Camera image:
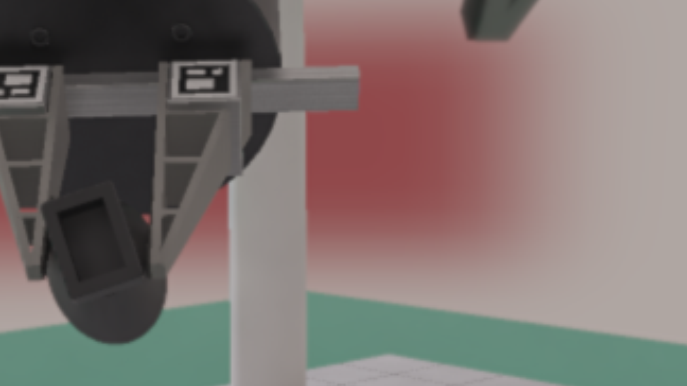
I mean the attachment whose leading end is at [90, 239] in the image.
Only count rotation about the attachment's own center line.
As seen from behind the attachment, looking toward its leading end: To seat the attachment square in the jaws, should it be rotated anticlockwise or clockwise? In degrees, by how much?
Anticlockwise, 17.9°
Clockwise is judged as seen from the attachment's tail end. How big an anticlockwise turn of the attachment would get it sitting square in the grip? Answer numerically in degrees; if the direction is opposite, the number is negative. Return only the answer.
17.9
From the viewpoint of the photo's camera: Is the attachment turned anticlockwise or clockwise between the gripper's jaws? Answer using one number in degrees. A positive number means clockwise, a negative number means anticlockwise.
-17.9
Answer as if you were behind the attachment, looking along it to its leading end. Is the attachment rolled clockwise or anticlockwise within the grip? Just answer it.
Clockwise
